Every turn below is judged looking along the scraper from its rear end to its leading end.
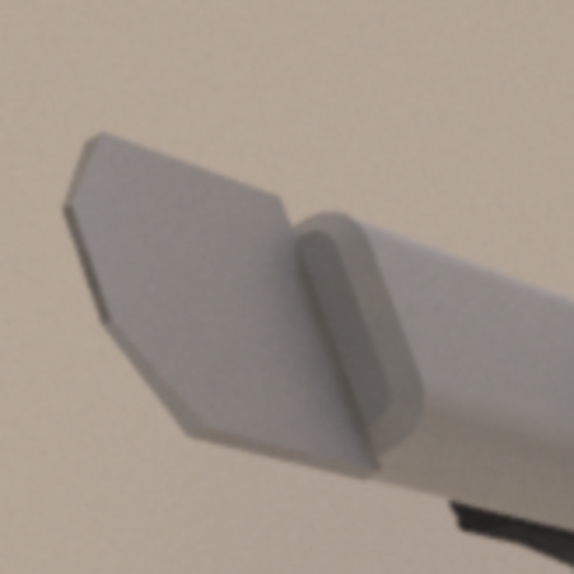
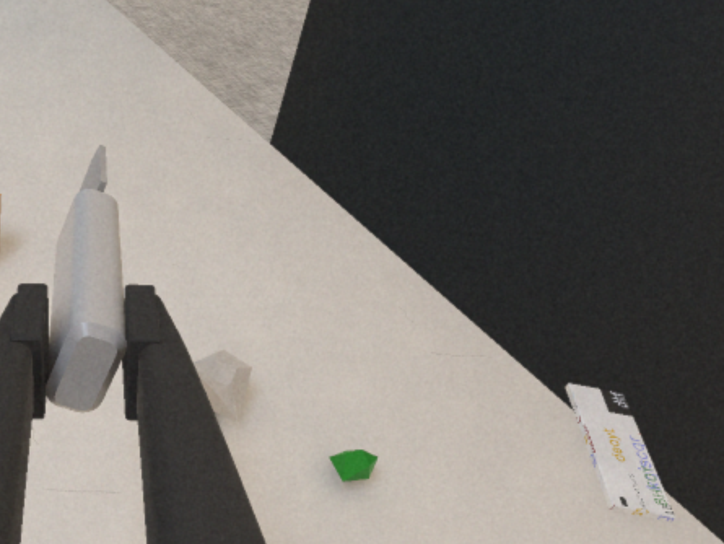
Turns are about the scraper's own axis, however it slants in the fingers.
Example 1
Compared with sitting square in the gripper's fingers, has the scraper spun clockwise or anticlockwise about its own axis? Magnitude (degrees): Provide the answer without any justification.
19.7 degrees clockwise
